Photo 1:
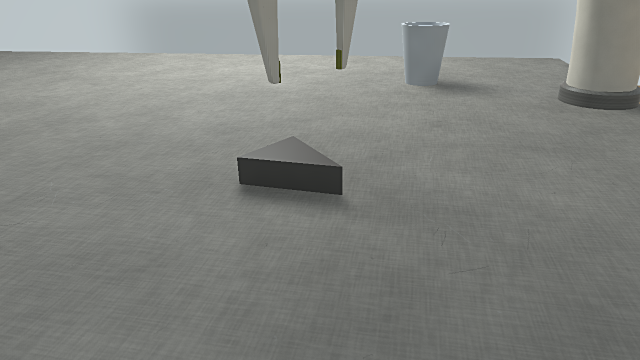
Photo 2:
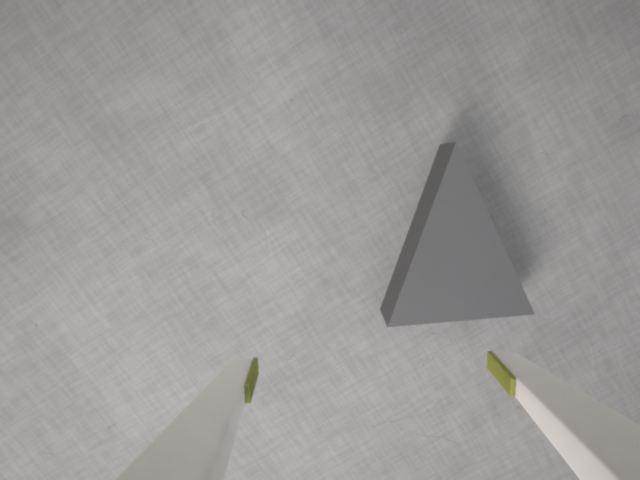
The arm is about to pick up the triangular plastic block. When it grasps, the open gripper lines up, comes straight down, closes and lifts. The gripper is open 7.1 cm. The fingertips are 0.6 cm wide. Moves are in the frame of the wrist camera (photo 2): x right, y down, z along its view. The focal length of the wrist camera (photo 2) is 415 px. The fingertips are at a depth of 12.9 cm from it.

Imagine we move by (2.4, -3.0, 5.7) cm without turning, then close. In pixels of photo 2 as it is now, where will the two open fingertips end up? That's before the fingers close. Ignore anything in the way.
(331, 261) and (489, 256)

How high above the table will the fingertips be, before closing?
1.3 cm

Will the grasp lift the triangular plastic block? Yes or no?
No

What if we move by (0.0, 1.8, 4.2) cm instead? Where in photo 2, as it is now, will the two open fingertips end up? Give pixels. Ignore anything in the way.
(273, 378) and (445, 374)

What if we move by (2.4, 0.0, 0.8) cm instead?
(333, 358) and (548, 352)
